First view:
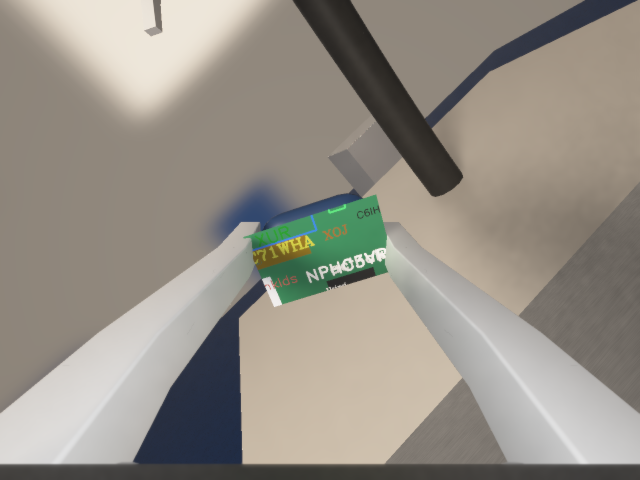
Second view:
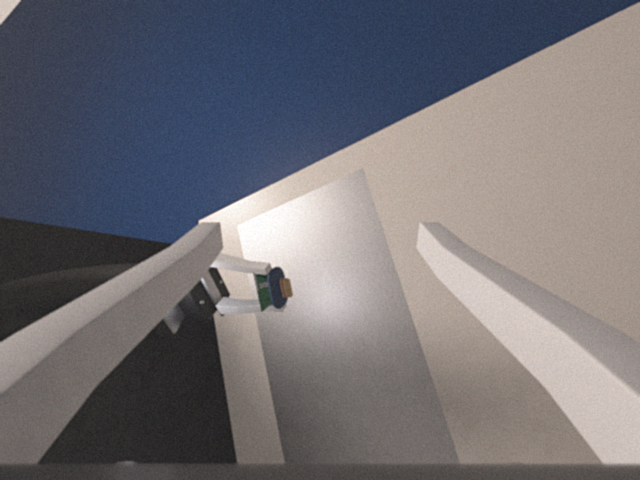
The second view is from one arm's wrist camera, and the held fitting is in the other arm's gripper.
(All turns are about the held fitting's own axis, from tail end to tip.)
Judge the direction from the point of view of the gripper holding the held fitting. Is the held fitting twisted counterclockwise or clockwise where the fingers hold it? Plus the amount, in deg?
17.6 degrees counterclockwise
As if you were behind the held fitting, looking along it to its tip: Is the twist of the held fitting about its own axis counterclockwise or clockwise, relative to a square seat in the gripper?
counterclockwise
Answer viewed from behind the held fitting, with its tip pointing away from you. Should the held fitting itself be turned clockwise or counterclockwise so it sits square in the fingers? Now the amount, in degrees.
17.6 degrees clockwise
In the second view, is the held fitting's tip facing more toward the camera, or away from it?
toward
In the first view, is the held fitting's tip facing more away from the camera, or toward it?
away
